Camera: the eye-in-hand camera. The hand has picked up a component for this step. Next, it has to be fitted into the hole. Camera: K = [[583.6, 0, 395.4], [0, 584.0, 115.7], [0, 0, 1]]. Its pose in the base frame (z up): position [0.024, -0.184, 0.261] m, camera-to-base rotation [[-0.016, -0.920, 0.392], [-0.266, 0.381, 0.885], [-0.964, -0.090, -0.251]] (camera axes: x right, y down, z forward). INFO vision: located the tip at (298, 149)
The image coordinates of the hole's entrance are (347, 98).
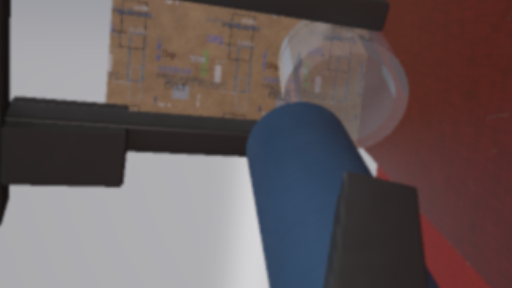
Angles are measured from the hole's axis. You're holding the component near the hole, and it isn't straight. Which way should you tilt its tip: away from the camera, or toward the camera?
toward
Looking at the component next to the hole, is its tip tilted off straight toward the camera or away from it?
Its tip is tilted off away from the camera.
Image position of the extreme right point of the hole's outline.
(394, 86)
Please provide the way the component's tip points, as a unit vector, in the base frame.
[0.68, 0.73, 0.10]
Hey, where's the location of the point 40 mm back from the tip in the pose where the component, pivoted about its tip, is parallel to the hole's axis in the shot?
(312, 239)
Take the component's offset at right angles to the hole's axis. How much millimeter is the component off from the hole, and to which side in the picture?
19.1 mm to the left
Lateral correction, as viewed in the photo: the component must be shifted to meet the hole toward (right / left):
Right
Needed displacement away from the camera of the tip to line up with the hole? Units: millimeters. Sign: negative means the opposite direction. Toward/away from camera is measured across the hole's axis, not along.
+8.7
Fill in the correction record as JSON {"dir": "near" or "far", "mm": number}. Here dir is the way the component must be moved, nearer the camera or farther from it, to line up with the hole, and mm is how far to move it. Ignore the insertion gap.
{"dir": "far", "mm": 8.7}
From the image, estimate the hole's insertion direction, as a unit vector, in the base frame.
[0.77, 0.64, 0.04]
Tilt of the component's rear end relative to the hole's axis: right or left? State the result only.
Right
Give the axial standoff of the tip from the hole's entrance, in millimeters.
40.1 mm
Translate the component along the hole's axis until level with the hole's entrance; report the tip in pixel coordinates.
(289, 89)
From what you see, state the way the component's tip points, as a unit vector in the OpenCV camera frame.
[-0.30, -0.36, 0.88]
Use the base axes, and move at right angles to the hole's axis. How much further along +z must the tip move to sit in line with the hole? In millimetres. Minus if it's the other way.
-20.9
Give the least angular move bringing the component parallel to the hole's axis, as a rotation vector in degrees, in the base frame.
[-2, 3, -7]
